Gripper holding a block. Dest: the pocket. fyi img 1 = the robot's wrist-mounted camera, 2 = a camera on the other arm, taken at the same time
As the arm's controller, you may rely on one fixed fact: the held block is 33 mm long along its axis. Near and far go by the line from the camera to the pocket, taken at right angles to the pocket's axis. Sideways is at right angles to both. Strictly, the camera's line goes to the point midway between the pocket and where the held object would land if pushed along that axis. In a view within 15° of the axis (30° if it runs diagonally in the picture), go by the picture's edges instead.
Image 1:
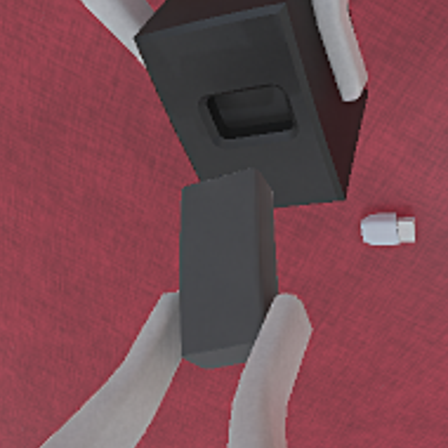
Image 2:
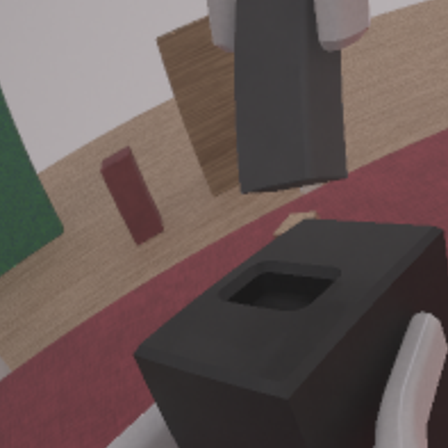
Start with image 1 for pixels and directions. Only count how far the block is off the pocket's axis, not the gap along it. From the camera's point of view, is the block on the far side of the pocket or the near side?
The far side
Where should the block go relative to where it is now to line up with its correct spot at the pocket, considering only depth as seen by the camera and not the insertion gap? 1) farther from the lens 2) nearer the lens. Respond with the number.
2
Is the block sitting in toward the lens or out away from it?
out
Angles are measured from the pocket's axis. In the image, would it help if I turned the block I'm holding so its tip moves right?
Yes
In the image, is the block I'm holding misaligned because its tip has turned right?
No
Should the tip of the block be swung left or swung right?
It should be swung right.
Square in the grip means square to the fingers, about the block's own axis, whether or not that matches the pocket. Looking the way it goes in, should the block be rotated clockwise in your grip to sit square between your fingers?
No
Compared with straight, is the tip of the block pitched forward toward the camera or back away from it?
The tip is pitched forward toward the camera.
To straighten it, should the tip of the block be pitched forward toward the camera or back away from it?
The tip should be pitched back away from the camera.
